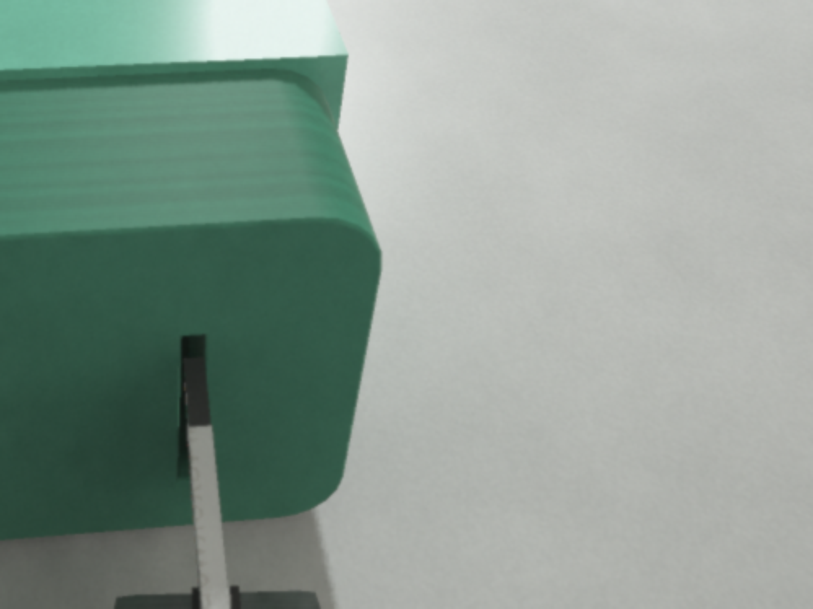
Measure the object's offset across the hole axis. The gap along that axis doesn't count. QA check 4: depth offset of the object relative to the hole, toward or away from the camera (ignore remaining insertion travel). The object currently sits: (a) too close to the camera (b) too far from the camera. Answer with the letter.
b
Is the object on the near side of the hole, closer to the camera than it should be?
No
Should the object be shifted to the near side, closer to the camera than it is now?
Yes
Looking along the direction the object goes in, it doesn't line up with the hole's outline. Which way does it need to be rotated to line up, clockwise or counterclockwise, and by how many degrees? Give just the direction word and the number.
clockwise 3
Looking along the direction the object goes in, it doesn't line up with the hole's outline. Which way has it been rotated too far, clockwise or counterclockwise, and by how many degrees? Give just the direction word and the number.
counterclockwise 3
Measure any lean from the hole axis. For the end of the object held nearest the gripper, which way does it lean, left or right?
left
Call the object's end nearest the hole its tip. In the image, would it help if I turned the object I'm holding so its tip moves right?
No
